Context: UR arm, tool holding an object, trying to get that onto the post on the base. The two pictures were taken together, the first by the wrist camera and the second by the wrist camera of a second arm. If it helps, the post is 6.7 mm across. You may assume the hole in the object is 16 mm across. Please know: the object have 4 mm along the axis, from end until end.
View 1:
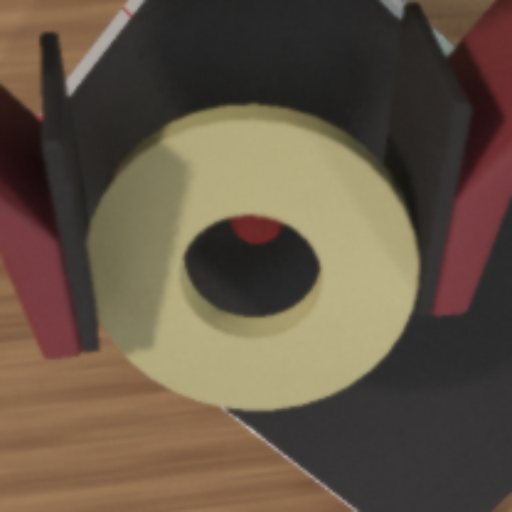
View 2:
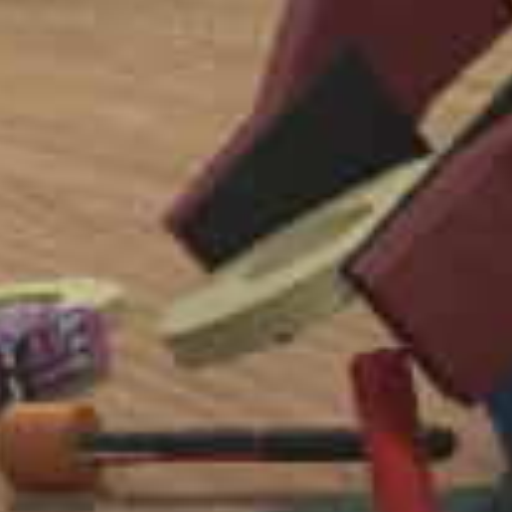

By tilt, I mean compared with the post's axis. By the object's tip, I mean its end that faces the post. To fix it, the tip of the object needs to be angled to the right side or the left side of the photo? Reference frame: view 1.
It needs to be angled to the left side.
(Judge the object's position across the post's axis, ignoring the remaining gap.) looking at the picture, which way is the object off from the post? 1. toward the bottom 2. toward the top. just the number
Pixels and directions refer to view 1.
1
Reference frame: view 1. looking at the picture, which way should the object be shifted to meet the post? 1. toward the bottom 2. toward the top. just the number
2
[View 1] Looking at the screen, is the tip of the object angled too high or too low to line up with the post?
Too high
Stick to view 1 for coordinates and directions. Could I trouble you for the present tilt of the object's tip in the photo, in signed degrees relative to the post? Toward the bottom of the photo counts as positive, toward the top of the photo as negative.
-16.9°
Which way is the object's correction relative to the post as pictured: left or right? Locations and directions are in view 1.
Right
